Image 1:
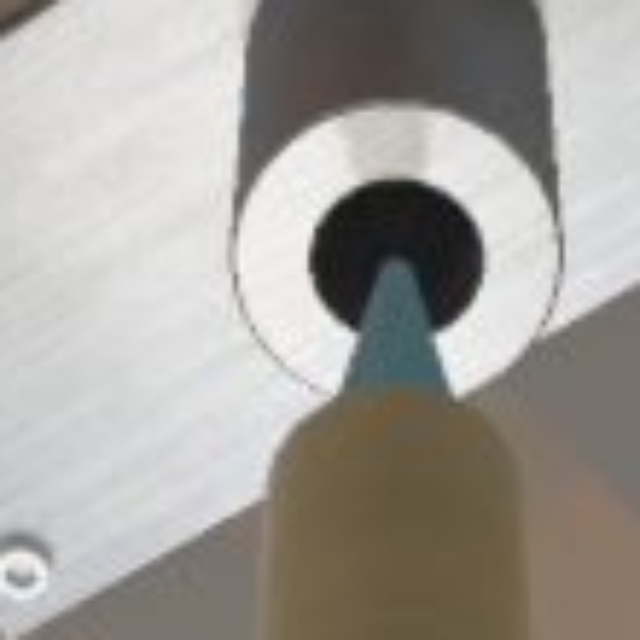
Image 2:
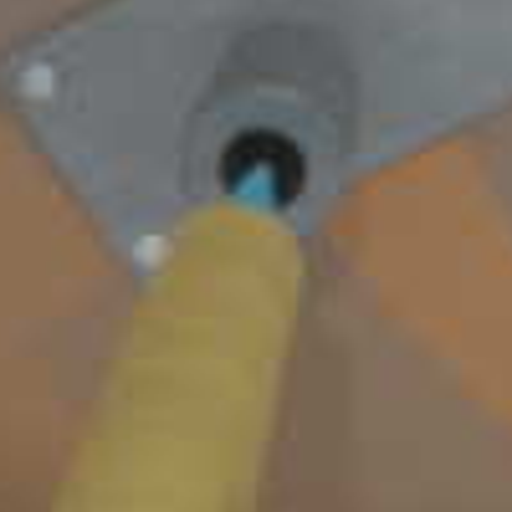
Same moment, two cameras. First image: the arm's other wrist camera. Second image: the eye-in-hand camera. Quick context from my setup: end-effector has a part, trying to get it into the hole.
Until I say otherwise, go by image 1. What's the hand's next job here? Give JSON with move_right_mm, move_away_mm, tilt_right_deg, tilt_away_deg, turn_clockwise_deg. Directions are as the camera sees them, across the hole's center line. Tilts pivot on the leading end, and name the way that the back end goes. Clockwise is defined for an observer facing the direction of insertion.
{"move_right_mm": 0.1, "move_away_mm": -0.3, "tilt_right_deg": 0, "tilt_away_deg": 0, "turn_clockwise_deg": 0}
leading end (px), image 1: (396, 274)
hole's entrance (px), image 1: (397, 261)
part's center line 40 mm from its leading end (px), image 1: (393, 609)
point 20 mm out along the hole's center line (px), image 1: (397, 415)
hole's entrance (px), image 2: (262, 169)
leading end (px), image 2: (262, 171)
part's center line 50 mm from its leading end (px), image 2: (203, 359)
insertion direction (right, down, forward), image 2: [0.00, -0.35, 0.94]
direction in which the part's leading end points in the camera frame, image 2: [-0.01, -0.35, 0.94]
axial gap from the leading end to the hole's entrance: 0.12 cm
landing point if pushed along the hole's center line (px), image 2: (263, 167)
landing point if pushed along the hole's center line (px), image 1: (396, 265)
